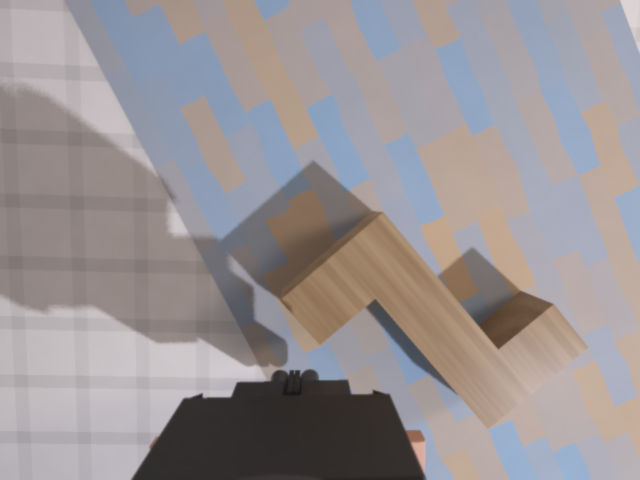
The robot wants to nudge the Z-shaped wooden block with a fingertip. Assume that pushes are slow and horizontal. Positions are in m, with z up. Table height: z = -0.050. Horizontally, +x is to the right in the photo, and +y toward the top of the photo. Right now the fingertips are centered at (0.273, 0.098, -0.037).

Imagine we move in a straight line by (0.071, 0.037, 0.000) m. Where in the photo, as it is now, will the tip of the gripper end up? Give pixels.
(450, 305)

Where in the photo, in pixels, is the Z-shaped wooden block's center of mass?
(428, 315)

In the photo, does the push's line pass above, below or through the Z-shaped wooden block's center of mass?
Through it

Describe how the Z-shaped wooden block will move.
It slides along with almost no turn.
